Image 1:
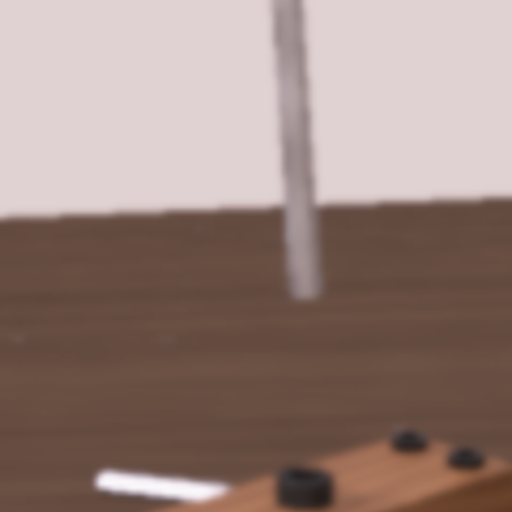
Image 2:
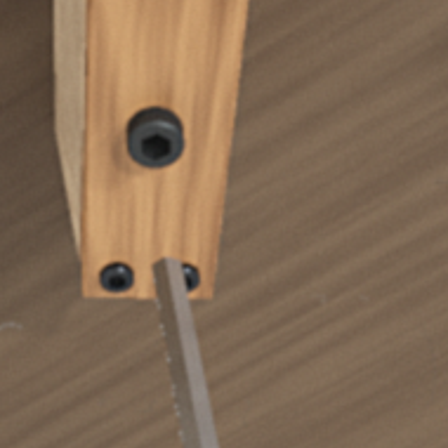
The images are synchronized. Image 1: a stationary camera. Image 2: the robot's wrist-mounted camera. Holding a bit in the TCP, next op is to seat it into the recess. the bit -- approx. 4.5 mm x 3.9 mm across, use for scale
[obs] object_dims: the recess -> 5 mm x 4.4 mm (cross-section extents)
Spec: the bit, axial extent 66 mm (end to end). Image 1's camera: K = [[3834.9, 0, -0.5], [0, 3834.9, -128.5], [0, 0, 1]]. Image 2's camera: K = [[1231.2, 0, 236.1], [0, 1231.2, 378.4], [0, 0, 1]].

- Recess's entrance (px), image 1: (305,474)
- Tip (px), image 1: (306,296)
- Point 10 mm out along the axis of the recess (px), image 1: (305,407)
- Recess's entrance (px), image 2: (156,147)
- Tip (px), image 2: (166,267)
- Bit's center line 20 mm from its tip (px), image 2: (186,374)
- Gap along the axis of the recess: 26 mm
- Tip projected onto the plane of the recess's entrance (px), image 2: (156,146)
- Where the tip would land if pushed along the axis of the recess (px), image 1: (304,475)
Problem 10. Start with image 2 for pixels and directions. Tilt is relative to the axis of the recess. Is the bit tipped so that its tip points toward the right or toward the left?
Its tip points toward the left.
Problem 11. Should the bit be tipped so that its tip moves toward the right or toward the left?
Its tip should move toward the right.
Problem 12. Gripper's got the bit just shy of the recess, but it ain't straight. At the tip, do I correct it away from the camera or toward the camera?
Toward
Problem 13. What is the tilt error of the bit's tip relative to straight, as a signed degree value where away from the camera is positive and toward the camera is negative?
+2°
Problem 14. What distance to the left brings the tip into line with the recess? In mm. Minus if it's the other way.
0
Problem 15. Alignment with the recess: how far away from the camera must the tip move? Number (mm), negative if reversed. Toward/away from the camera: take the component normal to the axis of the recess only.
0
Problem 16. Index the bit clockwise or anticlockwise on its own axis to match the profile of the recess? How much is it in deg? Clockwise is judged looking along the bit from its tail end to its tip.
9° clockwise
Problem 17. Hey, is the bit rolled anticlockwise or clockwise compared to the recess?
Anticlockwise
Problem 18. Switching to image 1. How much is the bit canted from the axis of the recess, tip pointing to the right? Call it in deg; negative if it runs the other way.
4
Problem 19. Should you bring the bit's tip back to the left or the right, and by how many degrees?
The left, 4°
